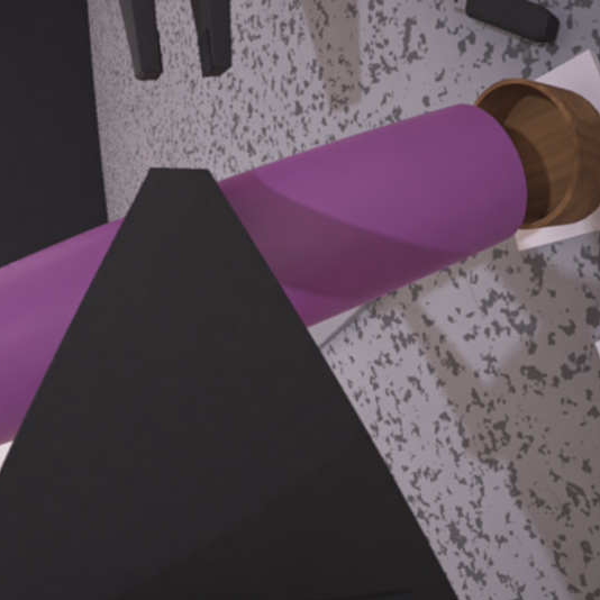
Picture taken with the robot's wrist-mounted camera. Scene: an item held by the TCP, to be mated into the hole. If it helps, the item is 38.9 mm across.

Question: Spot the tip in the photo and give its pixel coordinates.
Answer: [476, 173]
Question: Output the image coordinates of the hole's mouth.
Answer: [515, 153]
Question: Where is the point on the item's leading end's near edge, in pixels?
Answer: [525, 180]
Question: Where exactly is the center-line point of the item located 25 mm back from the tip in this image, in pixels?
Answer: [404, 200]
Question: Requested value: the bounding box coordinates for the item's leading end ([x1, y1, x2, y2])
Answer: [433, 103, 526, 242]
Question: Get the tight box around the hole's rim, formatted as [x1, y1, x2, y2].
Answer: [464, 83, 573, 223]
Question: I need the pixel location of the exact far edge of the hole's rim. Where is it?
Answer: [465, 153]
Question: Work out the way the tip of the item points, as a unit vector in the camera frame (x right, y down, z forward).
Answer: [0.93, -0.36, 0.03]
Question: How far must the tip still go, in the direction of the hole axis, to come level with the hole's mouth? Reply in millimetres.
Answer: 16 mm
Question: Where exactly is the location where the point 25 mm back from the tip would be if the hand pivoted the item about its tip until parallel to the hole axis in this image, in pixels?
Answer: [411, 175]
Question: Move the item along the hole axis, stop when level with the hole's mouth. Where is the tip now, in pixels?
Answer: [509, 173]
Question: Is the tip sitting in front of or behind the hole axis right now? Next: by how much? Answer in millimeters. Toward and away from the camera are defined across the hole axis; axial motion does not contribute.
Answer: 3 mm behind
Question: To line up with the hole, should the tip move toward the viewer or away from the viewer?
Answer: toward
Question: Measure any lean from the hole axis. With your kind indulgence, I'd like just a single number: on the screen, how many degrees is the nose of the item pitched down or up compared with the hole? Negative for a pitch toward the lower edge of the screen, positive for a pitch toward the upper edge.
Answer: +15°
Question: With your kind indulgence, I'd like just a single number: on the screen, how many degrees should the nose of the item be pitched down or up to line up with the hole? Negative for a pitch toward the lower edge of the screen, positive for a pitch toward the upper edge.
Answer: -15°
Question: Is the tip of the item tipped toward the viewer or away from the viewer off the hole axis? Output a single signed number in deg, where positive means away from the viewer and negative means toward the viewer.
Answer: -10
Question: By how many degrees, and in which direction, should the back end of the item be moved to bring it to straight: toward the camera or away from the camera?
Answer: 10°, toward the camera
